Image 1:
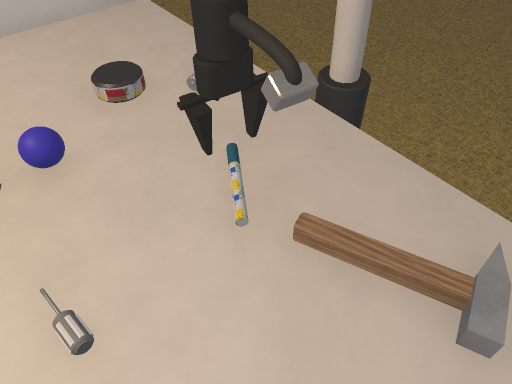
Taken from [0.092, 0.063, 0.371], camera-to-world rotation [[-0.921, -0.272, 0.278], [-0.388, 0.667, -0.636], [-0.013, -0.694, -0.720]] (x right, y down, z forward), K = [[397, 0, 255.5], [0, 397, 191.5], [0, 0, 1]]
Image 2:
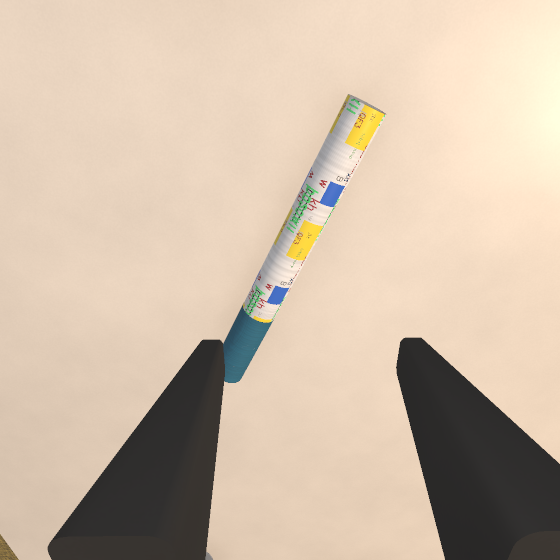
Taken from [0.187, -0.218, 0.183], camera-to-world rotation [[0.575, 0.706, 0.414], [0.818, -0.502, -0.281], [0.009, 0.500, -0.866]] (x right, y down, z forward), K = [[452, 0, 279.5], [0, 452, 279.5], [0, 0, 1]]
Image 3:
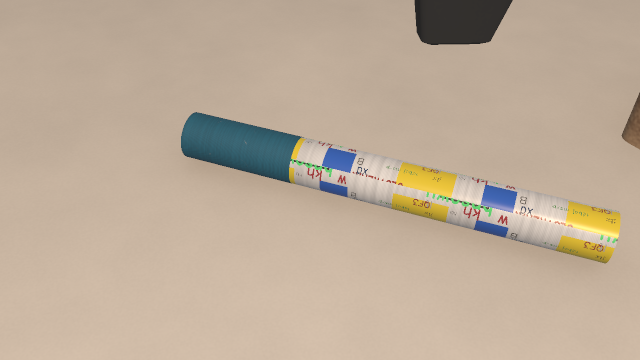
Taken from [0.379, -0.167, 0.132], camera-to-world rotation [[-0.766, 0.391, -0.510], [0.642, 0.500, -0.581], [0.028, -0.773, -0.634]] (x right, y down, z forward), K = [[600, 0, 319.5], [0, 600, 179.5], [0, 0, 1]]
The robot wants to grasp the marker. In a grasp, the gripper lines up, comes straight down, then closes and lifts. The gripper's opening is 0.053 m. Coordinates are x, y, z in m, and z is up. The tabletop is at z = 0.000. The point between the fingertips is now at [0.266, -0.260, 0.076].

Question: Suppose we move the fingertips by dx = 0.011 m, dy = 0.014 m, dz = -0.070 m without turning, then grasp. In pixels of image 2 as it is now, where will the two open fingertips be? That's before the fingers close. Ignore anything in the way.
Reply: [279, 254] and [399, 253]

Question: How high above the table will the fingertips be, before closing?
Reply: 0.006 m

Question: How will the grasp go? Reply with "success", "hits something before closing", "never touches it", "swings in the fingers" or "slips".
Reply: hits something before closing

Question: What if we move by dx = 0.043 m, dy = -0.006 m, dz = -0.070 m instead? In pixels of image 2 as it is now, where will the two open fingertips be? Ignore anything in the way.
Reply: [285, 323] and [394, 322]

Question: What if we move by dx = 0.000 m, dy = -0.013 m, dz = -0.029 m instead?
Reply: [203, 322] and [347, 321]
